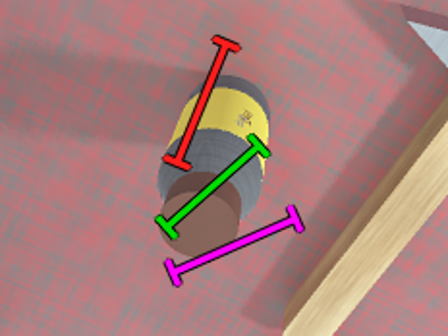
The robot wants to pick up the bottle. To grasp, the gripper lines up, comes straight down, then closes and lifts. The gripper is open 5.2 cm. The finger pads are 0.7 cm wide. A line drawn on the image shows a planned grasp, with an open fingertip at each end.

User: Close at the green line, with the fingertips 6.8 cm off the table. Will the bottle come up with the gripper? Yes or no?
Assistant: Yes
